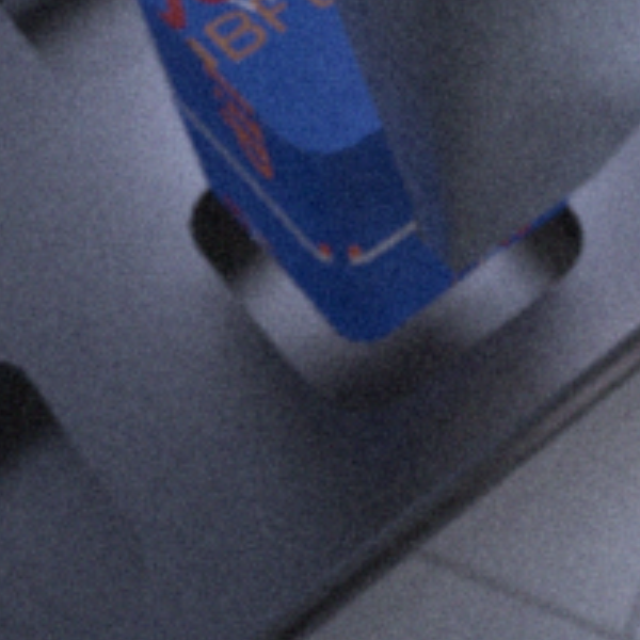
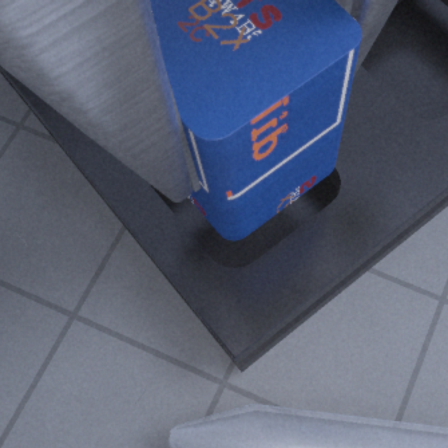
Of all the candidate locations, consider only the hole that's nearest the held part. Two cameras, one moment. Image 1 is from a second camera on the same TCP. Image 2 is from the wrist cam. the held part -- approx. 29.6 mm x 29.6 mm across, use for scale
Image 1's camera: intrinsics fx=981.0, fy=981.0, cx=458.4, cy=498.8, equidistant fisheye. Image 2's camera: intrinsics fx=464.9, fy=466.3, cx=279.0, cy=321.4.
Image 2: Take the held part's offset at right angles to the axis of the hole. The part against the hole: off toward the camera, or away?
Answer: toward the camera
